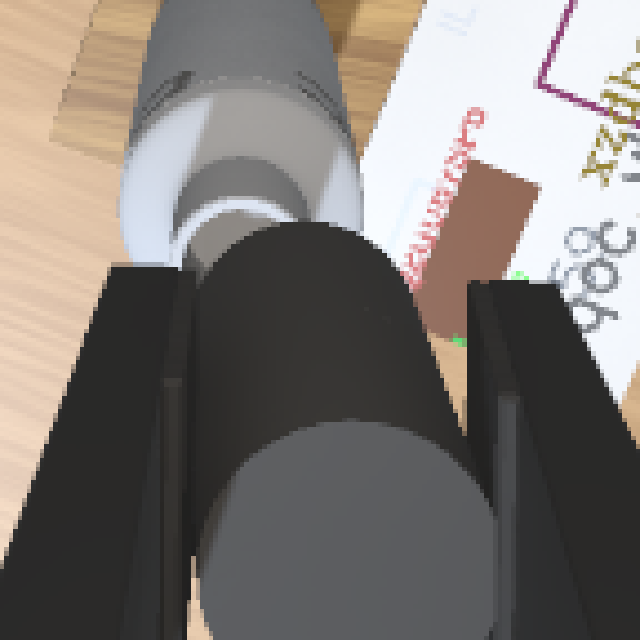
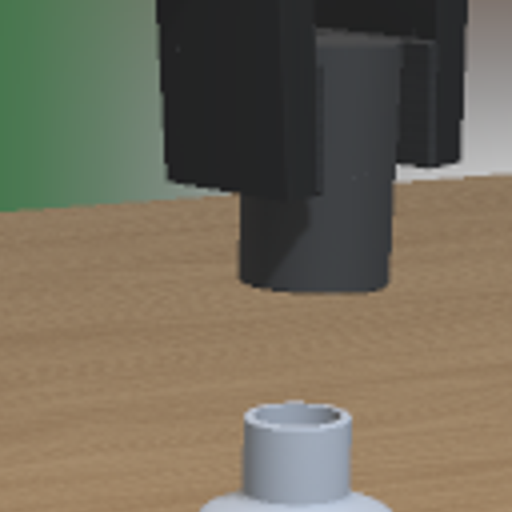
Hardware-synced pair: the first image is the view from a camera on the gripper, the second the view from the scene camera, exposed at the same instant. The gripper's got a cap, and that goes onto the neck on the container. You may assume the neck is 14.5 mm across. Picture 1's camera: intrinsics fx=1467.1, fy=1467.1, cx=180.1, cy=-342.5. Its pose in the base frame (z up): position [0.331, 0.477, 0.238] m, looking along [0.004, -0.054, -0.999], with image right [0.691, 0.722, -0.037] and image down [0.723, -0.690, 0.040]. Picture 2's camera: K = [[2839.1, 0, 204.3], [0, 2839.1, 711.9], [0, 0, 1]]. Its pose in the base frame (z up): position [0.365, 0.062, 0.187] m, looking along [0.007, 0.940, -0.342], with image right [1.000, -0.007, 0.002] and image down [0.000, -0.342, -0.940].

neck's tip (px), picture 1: (241, 268)
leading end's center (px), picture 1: (303, 333)
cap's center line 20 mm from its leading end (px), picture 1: (329, 467)
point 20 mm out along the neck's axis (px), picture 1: (243, 375)
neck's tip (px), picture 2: (297, 415)
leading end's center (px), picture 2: (313, 282)
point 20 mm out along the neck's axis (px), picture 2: (299, 266)
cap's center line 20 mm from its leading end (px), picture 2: (320, 130)
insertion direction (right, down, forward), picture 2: [0.00, 0.94, 0.34]
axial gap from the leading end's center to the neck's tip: 16.8 mm
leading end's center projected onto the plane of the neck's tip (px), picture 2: (311, 405)
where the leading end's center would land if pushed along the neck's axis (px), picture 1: (295, 248)
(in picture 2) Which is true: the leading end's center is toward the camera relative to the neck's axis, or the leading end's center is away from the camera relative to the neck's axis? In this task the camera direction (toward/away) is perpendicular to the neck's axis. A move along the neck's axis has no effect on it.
away
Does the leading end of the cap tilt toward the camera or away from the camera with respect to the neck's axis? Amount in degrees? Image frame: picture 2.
toward, 2°
